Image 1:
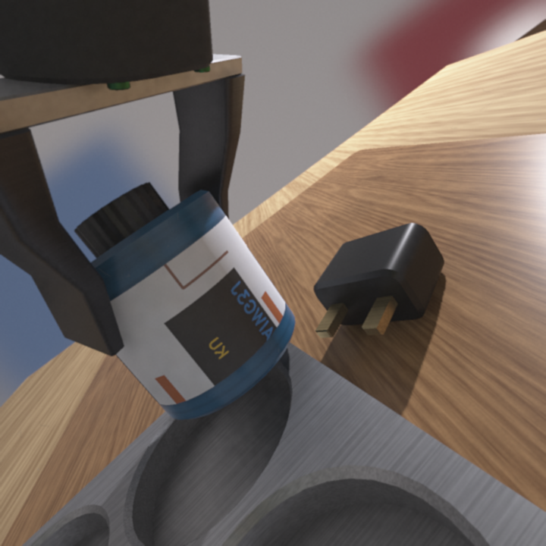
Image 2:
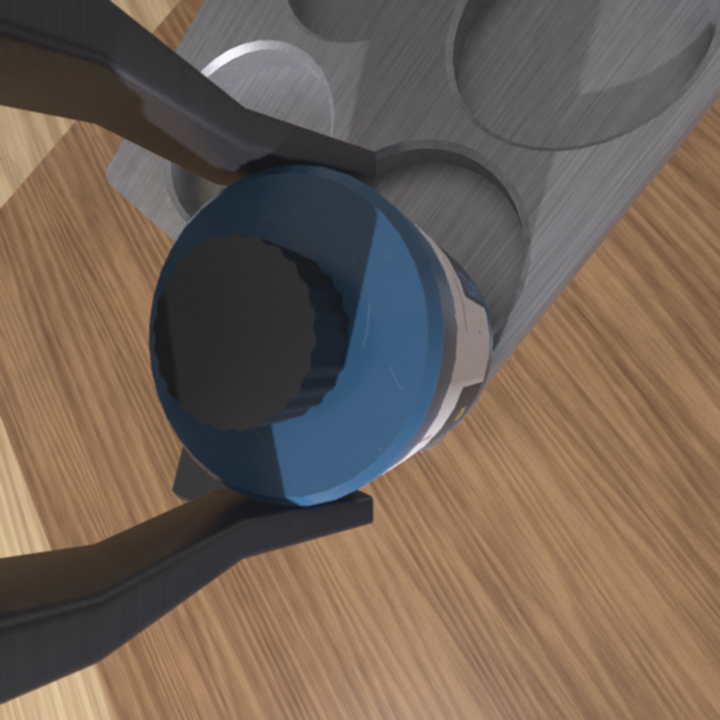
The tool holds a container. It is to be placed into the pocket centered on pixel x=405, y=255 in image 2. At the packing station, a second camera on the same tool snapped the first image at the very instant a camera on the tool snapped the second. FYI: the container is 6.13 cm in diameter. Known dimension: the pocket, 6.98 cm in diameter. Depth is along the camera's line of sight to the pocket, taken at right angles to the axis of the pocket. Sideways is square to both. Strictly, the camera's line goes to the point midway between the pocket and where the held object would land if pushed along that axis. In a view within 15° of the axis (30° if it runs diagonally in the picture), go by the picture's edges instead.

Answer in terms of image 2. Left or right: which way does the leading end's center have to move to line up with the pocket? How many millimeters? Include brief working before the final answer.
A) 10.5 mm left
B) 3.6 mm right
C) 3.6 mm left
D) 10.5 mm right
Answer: Leading end at [386, 344], pocket at [405, 255]
Gap along the axis ≈ 7.5 mm
Pushed straight in, it lands at [394, 346]
Its miss has a component of 11.3 px left
Scale that way ≈ 3.12 px/mm
Offset = 11.3 / 3.12 = 3.6 mm
Answer: B
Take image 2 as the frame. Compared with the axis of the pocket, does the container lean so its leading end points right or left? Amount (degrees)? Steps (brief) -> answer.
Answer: Leading end at [386, 344]
50 mm back along its center line: [302, 338]
If it were straight, that would be at [305, 316]
The difference has a component of 3.0 px left
At about 4.47 px/mm, that's 3.0 / 4.47 = 0.7 mm
Its tail end leans asin(0.7 / 50) = 1° that way, so its leading end points right
Answer: right, 1°
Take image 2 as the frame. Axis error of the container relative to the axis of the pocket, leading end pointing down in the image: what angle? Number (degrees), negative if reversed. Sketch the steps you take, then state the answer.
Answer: Leading end at [386, 344]
50 mm back along its center line: [302, 338]
If it were straight, that would be at [305, 316]
The difference has a component of 21.1 px down in the image
At about 4.99 px/mm, that's 21.1 / 4.99 = 4.2 mm
Its tail end leans asin(4.2 / 50) = 5° that way, so its leading end points up in the image
Answer: -5
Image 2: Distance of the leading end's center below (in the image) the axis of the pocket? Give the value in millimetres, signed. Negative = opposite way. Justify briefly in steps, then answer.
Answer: Leading end at [386, 344], pocket at [405, 255]
Gap along the axis ≈ 7.5 mm
Pushed straight in, it lands at [394, 346]
Its miss has a component of 90.3 px down in the image
Scale that way ≈ 3.21 px/mm
Offset = 90.3 / 3.21 = 28.1 mm
Answer: 28.1
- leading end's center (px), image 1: [233, 360]
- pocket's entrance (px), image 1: [207, 436]
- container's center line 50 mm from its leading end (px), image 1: [155, 260]
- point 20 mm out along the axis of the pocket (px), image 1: [169, 400]
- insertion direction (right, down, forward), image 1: [0.58, 0.75, 0.31]
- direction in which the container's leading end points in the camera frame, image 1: [0.54, 0.80, 0.26]
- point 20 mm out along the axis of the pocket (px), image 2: [383, 235]
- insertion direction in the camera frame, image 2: [0.37, 0.08, 0.92]
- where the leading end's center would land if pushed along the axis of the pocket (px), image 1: [244, 373]
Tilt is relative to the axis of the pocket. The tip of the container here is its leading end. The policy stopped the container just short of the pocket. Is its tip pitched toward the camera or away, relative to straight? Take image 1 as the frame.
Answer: Its tip is pitched toward the camera.
